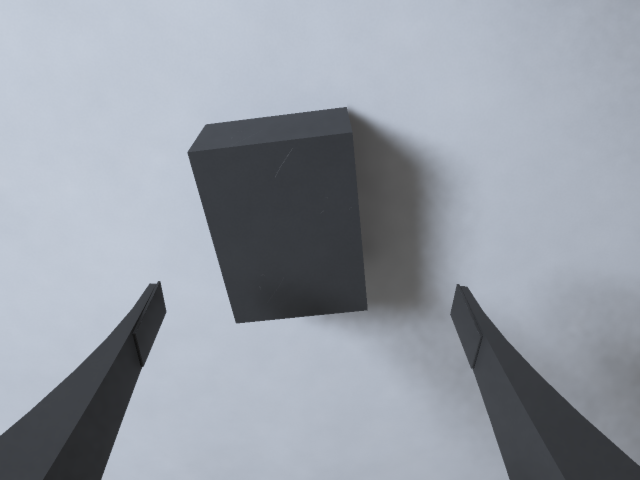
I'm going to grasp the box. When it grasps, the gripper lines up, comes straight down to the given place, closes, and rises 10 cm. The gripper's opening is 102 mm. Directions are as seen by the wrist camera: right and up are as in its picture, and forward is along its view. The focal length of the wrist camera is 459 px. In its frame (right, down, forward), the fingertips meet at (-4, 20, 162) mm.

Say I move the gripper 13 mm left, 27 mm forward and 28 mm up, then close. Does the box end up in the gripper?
Yes.

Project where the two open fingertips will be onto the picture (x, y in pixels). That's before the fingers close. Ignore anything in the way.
(154, 221) and (403, 224)

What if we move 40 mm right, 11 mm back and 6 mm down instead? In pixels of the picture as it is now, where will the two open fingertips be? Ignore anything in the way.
(274, 320) and (583, 322)

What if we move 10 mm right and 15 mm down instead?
(193, 339) and (482, 341)
